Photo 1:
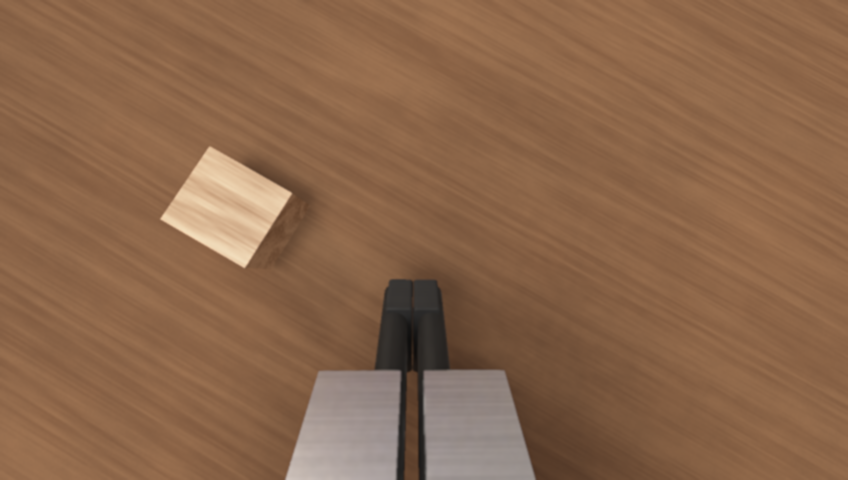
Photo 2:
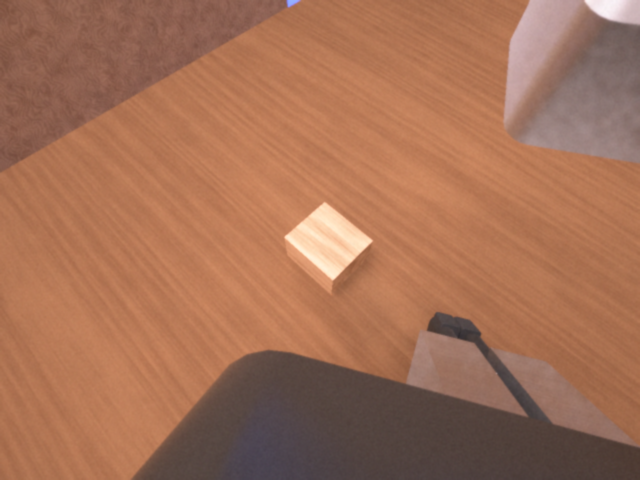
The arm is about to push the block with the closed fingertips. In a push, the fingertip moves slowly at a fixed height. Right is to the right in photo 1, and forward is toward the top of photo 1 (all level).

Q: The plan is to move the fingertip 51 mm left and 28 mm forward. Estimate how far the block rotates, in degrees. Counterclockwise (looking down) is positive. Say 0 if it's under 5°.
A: 0
